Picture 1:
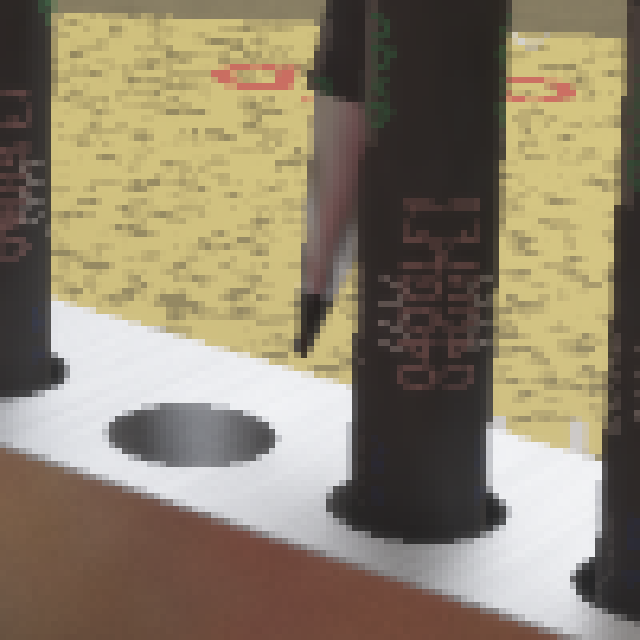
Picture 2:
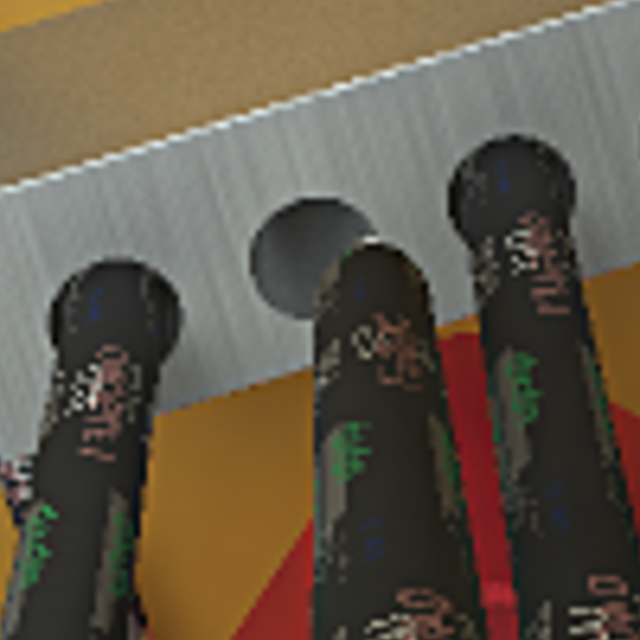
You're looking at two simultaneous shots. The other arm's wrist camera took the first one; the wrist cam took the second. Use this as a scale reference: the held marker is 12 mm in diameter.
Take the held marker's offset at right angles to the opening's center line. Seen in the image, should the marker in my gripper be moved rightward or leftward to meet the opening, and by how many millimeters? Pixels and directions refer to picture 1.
Leftward, 9.8 mm
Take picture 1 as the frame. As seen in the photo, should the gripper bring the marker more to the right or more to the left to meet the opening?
It should bring it more to the left.
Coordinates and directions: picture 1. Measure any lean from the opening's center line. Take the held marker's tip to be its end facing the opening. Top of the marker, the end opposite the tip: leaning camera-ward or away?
Away
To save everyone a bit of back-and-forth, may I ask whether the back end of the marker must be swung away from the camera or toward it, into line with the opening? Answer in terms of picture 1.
Toward
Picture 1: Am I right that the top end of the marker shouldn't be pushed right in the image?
Yes
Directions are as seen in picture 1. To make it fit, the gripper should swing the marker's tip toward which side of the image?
Right
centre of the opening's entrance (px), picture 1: [191, 434]
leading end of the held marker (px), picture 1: [301, 355]
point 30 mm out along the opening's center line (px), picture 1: [198, 122]
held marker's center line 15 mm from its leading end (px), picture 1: [344, 197]
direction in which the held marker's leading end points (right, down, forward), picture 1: [-0.24, 0.96, 0.12]
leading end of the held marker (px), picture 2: [367, 236]
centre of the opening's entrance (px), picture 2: [315, 258]
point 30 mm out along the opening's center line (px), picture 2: [314, 436]
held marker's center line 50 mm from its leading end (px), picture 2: [380, 405]
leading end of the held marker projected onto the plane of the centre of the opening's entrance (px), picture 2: [365, 195]
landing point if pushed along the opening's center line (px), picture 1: [298, 438]
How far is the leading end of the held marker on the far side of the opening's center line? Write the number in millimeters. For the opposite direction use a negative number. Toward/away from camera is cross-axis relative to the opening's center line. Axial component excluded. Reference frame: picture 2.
-7.6
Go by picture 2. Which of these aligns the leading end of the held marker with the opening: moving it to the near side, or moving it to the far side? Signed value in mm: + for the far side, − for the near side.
7.6
